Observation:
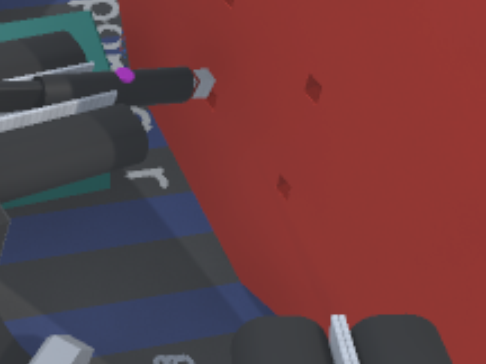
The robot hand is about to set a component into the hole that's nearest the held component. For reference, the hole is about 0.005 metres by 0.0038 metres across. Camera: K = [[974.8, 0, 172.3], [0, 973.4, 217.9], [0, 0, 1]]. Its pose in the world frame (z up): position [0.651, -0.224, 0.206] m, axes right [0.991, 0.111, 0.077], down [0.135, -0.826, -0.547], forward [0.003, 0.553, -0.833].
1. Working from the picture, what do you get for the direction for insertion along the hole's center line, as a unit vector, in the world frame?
[0.78, 0.62, 0.00]

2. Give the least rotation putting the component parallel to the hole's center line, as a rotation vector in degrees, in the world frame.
[12, -15, 6]

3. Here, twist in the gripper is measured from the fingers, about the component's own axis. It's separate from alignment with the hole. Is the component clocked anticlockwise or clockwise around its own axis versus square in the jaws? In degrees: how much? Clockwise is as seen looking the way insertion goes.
Hard to tell from this view: somewhere between 11° clockwise and 35° anticlockwise. A closer look or another angle would help.

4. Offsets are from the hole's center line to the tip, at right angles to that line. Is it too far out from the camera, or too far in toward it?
Too far in toward the camera, 5.3 mm.

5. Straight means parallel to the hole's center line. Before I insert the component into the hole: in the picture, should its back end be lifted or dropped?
Dropped

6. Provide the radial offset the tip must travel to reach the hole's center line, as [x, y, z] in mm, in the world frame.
[-0.2, 0.3, -6.1]

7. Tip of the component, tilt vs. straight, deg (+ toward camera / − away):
-13°

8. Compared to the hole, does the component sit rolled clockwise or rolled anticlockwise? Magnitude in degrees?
Can't tell exactly from this view: somewhere between 33° clockwise and 13° anticlockwise. I'd look again from closer, or from another side.
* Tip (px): (207, 83)
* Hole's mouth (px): (210, 97)
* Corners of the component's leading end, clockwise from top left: (207, 68), (216, 80), (207, 97), (199, 85)
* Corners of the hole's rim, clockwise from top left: (206, 84), (216, 96), (213, 111), (204, 99)
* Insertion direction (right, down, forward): [0.84, -0.41, 0.35]
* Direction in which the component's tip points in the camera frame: [0.82, -0.13, 0.56]
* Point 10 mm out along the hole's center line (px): (170, 115)
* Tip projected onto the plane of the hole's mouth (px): (214, 80)
